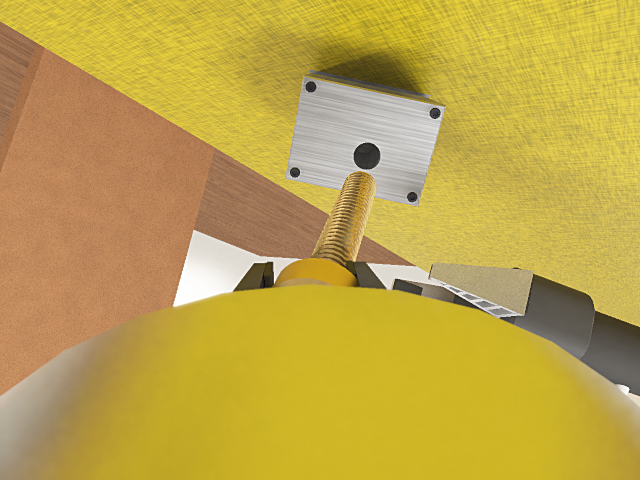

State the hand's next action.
Swing the gripped item's back end 10° to the right and 11° toward the top of the picture, pivoting on its leading end. Move the gripped item 5.5 mm to the right and 1.7 mm toward the top of the picture. Then slide it straight in.
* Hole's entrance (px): (366, 156)
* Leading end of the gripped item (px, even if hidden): (360, 185)
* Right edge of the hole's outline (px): (380, 156)
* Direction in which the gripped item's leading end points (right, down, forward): [0.22, -0.50, 0.83]
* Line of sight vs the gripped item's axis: 26°
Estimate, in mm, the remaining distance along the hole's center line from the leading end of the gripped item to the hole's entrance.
Can't tell exactly from nearly end-on: probably 65 to 96 mm. A side view would help.
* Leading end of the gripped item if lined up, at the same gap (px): (372, 182)
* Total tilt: 15°
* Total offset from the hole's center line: 5.8 mm
